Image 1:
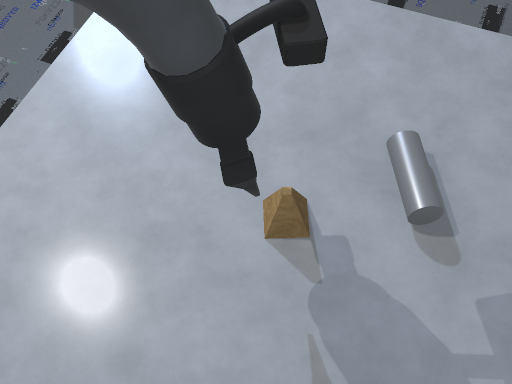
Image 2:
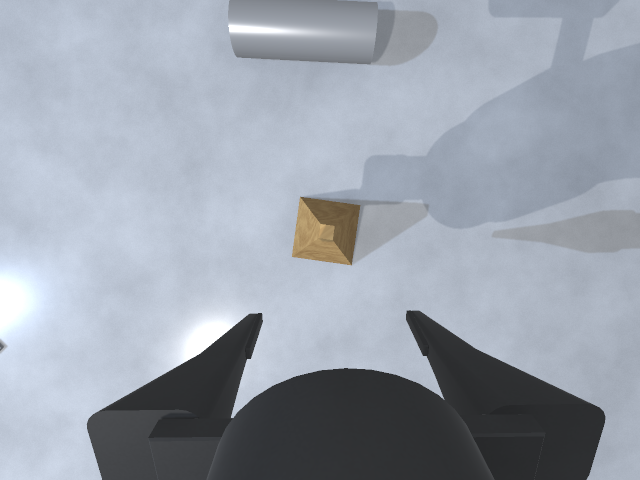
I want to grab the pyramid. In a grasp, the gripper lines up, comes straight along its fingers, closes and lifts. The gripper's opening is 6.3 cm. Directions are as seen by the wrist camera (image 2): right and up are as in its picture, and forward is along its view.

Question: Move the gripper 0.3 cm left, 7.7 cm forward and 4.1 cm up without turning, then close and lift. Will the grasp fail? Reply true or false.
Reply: false
